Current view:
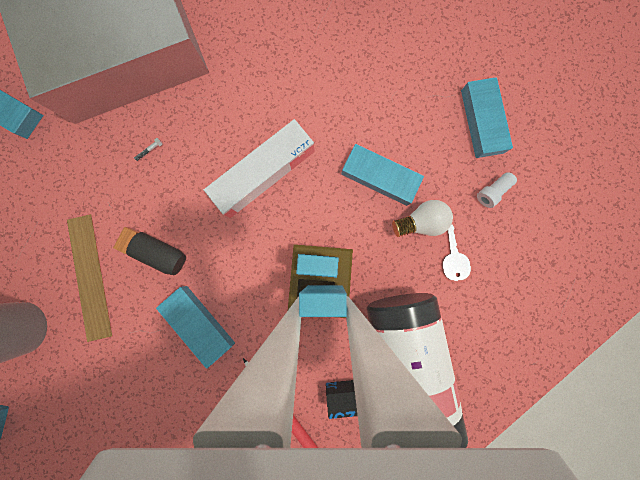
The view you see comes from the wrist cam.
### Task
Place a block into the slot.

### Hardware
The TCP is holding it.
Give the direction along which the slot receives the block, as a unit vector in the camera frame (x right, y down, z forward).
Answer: [0.00, 0.08, 1.00]

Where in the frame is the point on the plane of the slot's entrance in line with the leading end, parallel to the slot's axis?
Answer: [325, 292]

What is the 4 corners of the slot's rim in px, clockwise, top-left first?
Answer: [298, 278], [335, 281], [333, 302], [296, 298]

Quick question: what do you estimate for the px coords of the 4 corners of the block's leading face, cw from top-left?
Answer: [309, 286], [341, 286], [341, 301], [309, 301]

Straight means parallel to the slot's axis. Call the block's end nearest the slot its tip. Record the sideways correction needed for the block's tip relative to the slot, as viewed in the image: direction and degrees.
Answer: Left, 2.4°

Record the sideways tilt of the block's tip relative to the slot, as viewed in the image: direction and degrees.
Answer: Right, 2.4°

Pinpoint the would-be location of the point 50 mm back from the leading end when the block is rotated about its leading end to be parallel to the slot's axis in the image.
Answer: [327, 302]

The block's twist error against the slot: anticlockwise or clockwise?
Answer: The twist error is anticlockwise.

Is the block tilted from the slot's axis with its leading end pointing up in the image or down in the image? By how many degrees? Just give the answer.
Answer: Down, 0.2°

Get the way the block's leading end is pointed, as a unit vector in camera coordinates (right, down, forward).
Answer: [0.04, 0.08, 1.00]

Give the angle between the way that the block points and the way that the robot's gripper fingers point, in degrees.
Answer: 24.9°

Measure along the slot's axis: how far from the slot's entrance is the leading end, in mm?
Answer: Can't tell exactly from nearly end-on: about 0 to 20 mm. A look from the side would settle it.

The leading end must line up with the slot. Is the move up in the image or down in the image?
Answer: Up

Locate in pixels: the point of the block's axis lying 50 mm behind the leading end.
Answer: [323, 302]

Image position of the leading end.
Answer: [325, 293]
